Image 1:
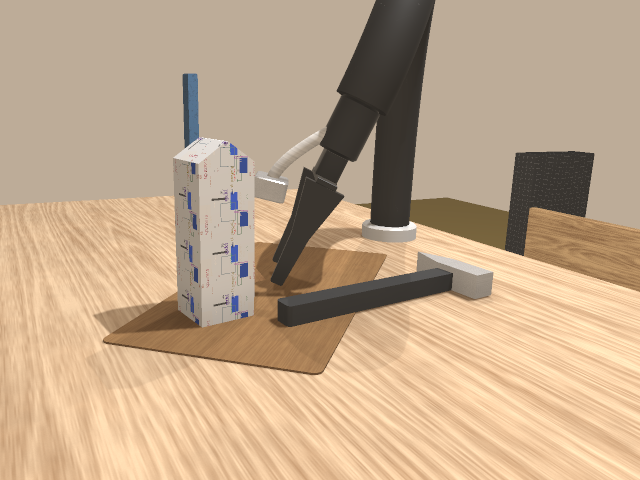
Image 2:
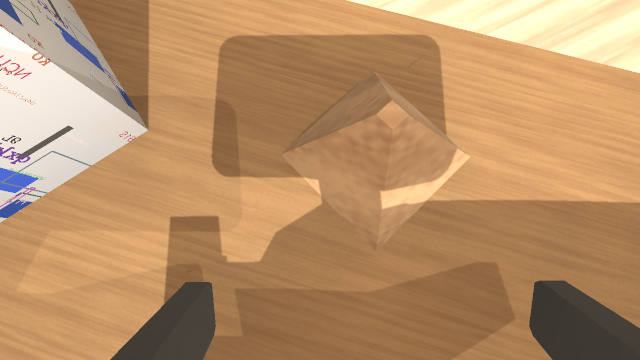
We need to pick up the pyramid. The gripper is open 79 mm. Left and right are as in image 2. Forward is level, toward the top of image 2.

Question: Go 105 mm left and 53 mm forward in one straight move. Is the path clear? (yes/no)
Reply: no
